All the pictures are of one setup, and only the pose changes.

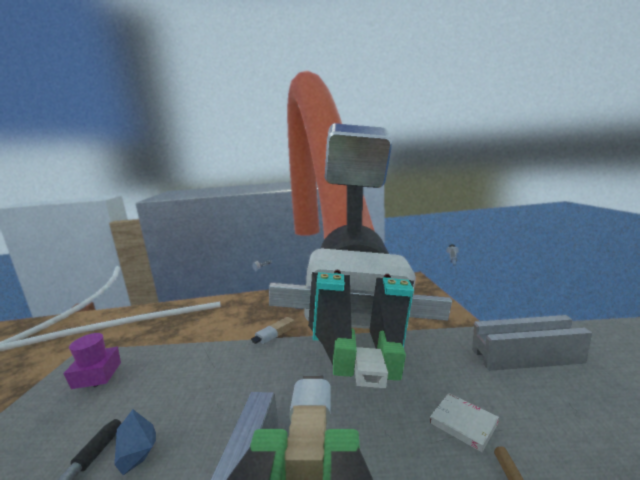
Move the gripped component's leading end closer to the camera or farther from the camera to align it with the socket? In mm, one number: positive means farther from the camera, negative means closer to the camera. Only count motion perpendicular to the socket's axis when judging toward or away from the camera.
+5.5
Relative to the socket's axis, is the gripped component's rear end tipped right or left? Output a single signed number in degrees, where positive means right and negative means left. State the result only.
0
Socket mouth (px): (372, 379)

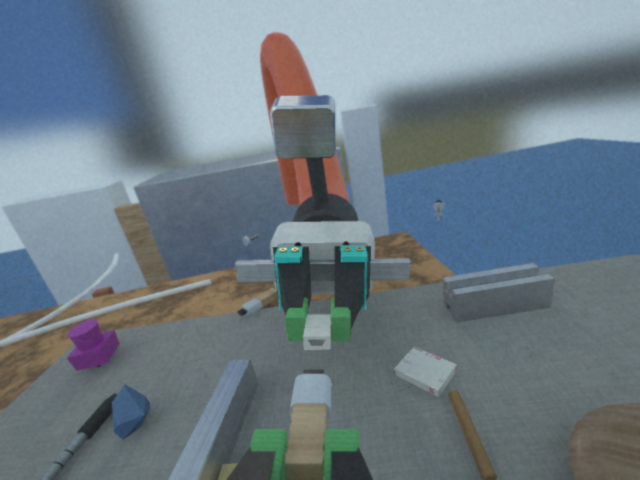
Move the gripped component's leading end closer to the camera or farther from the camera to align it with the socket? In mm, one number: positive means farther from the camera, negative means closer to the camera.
0.0
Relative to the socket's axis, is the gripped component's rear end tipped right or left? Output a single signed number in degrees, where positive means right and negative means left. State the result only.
0
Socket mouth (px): (317, 343)
